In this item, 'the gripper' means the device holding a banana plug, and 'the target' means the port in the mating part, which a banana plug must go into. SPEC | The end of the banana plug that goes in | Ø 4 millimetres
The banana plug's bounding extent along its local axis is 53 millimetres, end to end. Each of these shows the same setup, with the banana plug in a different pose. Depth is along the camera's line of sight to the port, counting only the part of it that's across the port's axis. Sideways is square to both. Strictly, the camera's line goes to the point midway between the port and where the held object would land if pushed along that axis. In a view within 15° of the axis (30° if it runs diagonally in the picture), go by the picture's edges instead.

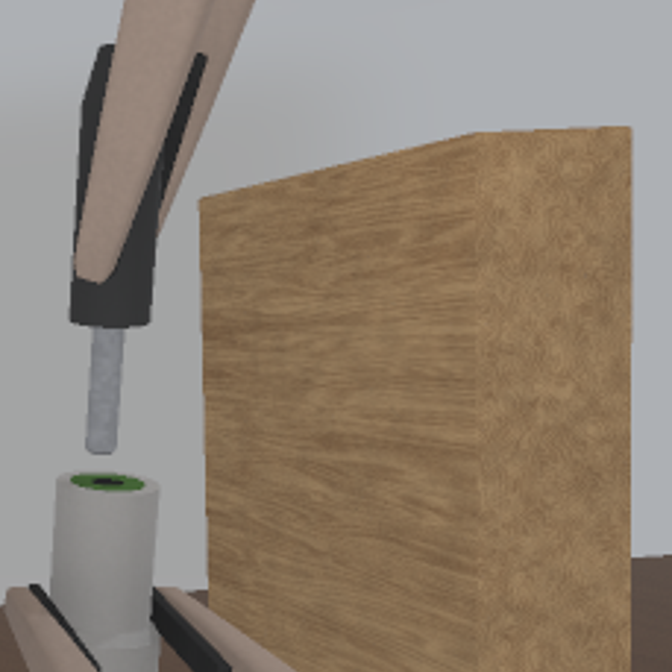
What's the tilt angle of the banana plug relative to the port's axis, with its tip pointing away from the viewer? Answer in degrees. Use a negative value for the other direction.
4

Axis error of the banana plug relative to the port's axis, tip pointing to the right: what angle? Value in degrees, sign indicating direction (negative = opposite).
0

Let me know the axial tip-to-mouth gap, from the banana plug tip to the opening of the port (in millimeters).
4.0 mm

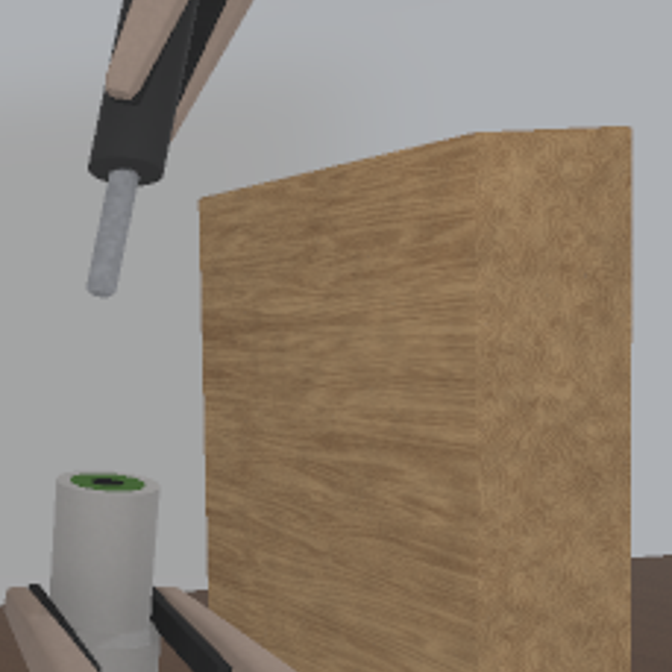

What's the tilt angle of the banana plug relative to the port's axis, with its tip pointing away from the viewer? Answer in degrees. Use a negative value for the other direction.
-22

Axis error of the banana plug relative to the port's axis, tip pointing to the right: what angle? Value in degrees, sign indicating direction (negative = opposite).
-7

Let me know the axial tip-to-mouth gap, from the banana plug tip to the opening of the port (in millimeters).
24.5 mm

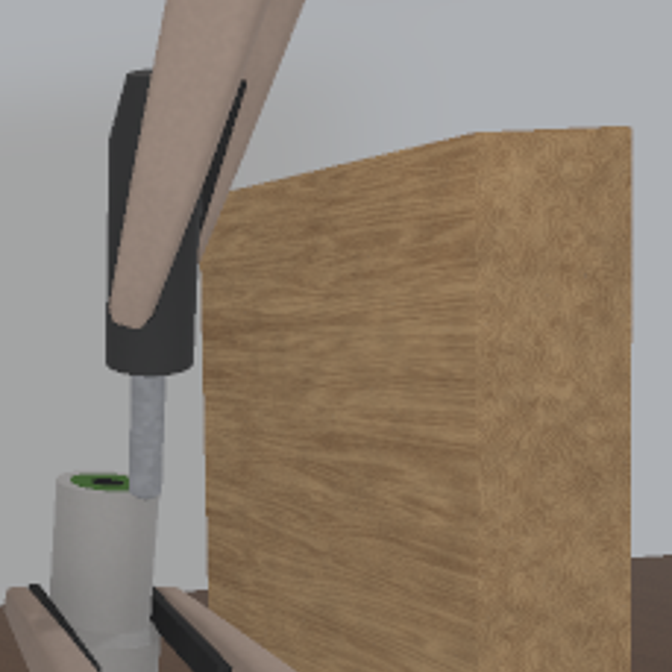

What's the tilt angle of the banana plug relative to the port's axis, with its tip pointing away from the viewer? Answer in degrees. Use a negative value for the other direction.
11

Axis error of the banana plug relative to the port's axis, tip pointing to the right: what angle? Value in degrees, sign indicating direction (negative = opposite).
2

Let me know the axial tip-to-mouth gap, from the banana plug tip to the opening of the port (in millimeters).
0.4 mm

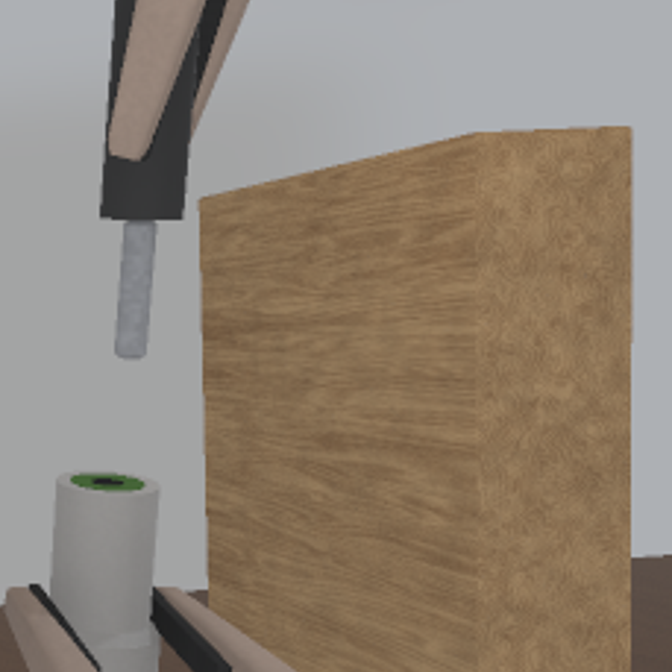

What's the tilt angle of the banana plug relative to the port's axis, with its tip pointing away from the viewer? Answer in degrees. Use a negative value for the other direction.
-1

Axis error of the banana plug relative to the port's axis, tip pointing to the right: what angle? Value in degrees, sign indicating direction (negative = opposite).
0

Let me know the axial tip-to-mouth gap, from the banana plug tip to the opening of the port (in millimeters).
17.1 mm

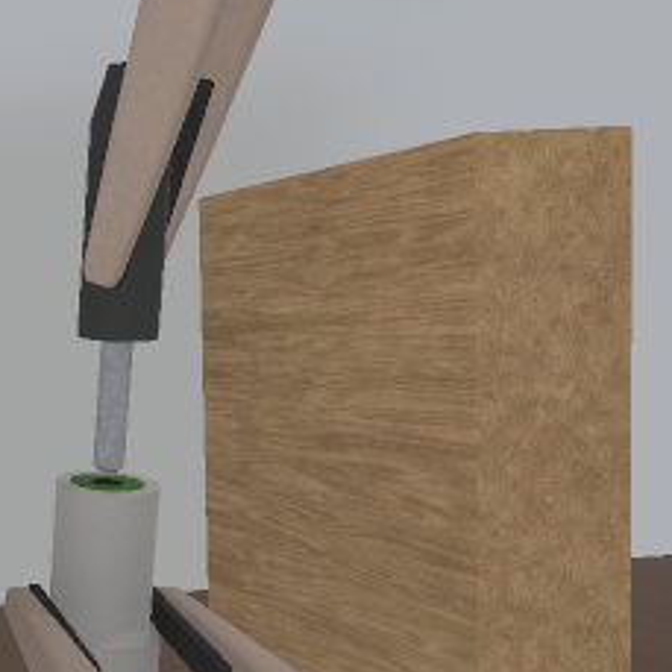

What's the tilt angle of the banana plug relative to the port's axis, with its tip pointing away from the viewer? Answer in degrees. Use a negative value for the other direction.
0

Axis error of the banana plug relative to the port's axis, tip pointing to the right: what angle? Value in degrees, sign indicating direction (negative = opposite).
0

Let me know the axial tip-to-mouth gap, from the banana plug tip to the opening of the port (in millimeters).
1.7 mm

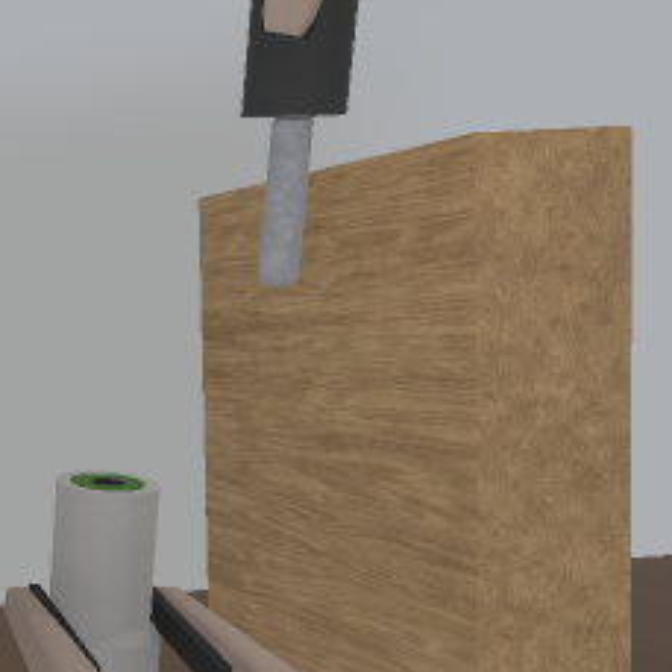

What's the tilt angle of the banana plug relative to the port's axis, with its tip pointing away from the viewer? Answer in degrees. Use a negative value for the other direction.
0

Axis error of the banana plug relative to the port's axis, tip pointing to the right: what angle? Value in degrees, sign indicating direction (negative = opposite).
0

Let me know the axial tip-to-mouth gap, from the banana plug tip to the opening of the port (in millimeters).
28.7 mm

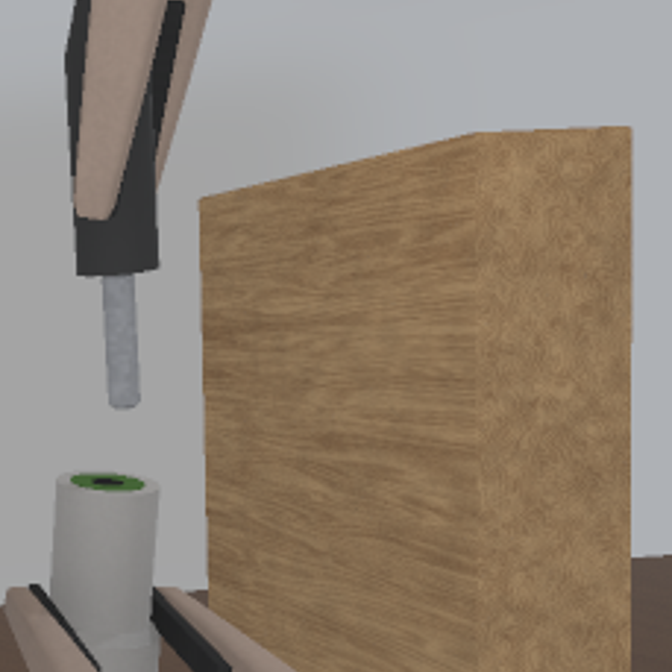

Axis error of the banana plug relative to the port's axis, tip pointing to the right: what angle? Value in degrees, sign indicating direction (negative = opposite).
6

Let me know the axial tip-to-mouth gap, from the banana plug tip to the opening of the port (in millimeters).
10.5 mm

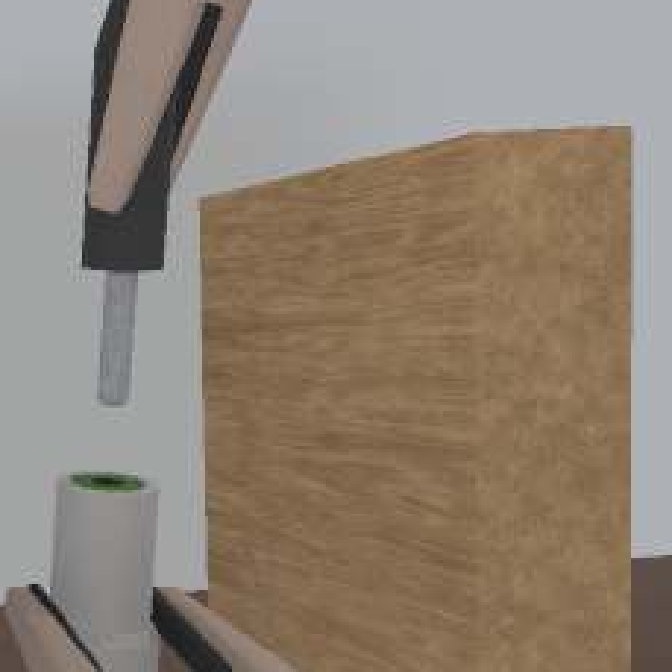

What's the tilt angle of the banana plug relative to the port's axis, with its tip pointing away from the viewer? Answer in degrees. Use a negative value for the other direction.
0

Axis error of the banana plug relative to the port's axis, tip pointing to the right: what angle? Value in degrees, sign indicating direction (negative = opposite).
0

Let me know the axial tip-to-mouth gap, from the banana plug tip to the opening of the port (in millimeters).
10.8 mm
